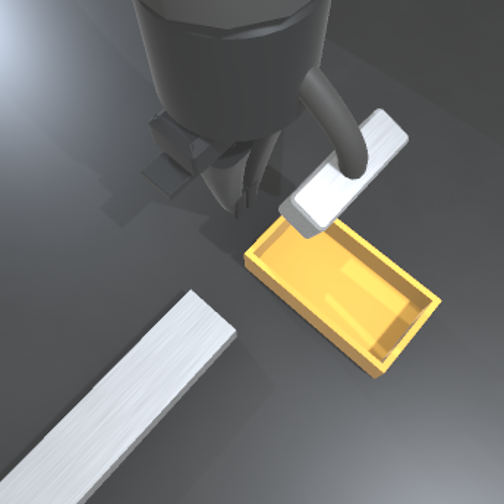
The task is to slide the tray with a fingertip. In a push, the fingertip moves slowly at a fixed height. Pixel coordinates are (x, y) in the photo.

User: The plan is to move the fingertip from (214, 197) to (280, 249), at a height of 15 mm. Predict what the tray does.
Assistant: It slides along with almost no turn.
